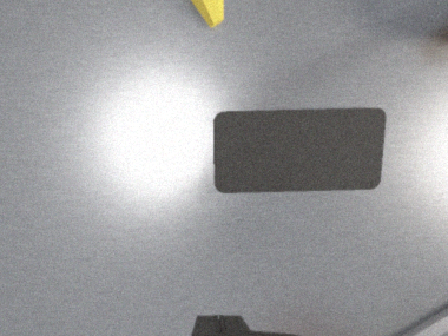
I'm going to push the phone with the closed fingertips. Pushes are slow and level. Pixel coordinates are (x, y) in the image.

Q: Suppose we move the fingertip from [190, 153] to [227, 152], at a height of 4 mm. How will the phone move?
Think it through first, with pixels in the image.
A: In the image, it goes mostly right.
The center of mass is at [297, 151].
The push's line passes through the center of mass.
Pushing right, through the center of mass, slides it with almost no turn.
Answer: It slides along with almost no turn.
